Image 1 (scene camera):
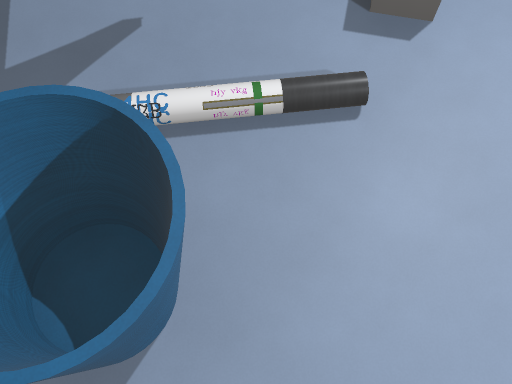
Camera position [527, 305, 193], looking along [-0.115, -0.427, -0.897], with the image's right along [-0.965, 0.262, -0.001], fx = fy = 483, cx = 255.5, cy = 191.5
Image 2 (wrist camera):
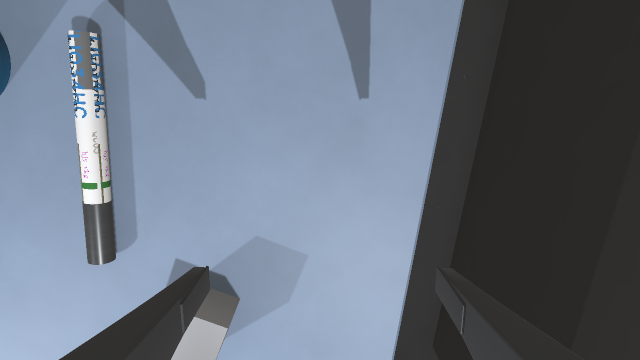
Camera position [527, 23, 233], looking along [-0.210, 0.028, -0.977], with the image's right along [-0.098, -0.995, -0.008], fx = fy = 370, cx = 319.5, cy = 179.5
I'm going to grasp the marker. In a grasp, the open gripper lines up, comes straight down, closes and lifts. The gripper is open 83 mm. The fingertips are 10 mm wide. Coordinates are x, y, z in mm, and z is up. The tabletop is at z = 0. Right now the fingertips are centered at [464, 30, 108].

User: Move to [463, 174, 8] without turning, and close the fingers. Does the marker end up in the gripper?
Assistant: Yes

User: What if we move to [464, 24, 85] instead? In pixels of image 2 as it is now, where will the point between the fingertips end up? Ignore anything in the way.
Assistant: [336, 251]

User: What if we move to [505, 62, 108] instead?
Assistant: [218, 175]

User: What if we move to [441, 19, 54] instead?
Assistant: [345, 267]
